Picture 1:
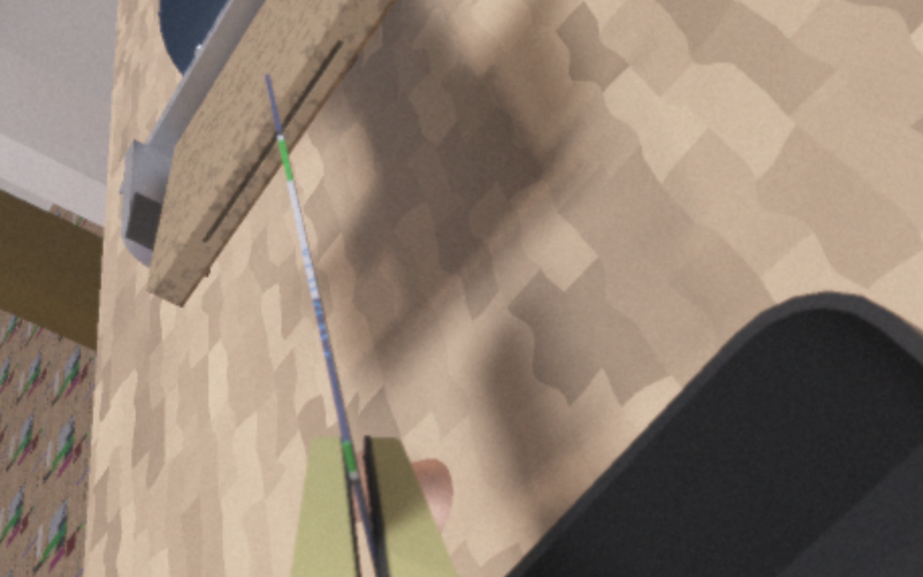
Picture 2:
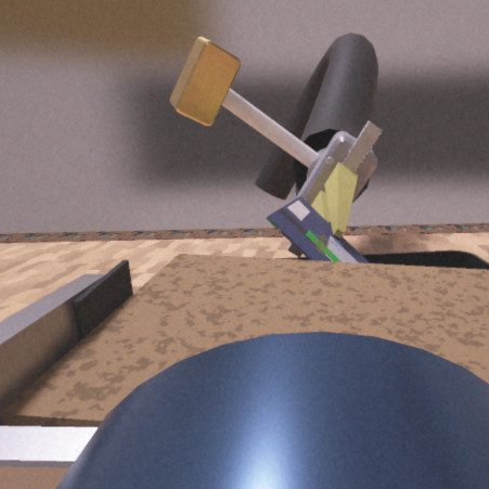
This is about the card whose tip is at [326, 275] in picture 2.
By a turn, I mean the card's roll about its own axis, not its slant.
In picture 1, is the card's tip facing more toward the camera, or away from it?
Away

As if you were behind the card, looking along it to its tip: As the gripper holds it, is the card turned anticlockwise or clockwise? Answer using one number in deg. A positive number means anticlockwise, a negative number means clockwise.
11

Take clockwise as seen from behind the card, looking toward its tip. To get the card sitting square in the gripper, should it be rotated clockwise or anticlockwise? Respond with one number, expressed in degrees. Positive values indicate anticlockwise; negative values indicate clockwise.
-11
